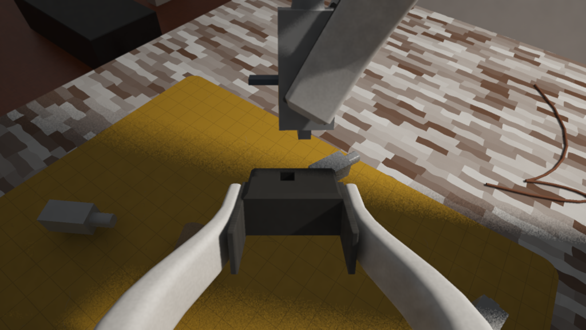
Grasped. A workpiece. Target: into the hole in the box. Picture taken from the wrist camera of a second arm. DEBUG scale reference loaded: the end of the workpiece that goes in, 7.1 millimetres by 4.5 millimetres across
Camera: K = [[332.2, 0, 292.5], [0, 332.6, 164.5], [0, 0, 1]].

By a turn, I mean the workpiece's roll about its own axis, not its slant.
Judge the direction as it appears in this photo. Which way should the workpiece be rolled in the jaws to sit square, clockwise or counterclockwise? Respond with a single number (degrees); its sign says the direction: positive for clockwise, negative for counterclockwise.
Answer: 3
